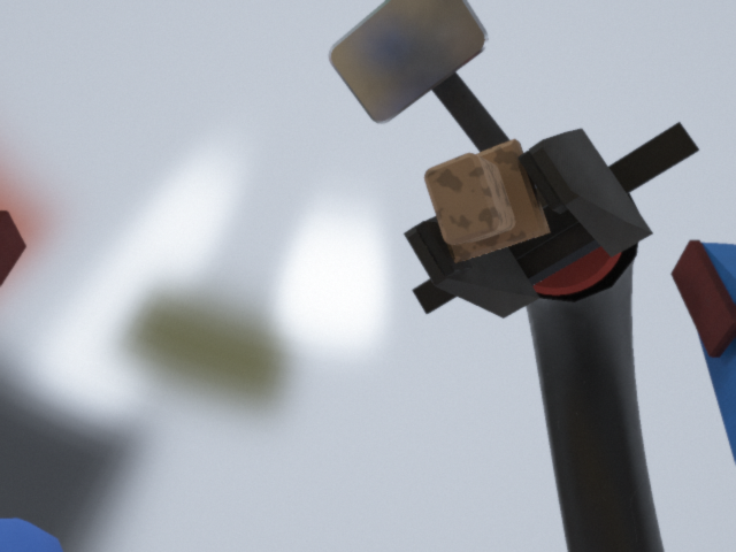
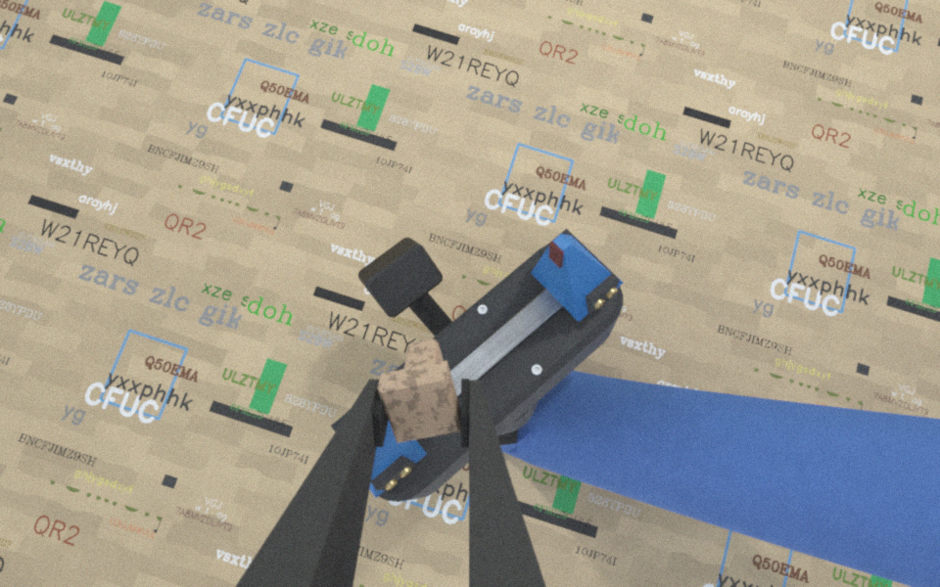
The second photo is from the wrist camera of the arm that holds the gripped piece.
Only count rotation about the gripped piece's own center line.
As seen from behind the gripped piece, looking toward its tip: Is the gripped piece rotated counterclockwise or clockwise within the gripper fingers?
counterclockwise
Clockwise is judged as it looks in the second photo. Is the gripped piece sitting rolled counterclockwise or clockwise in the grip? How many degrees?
13.7 deg counterclockwise
